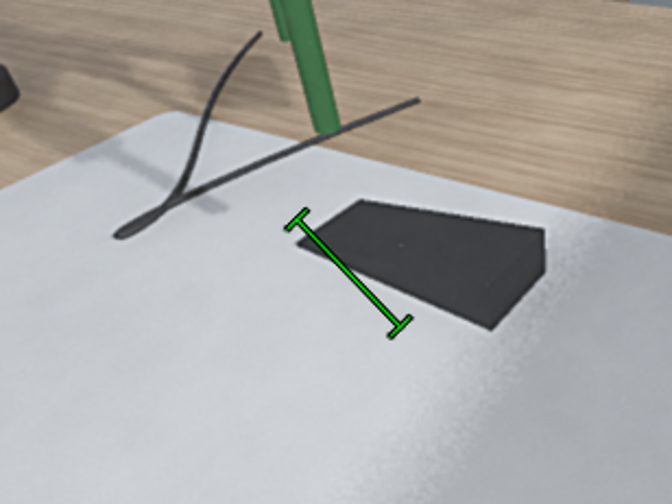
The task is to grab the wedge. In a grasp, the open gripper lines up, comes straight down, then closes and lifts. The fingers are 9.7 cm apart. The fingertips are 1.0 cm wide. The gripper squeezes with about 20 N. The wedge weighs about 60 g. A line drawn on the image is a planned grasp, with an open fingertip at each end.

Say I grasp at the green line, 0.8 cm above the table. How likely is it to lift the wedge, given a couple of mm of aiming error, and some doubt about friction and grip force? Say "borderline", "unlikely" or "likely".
unlikely
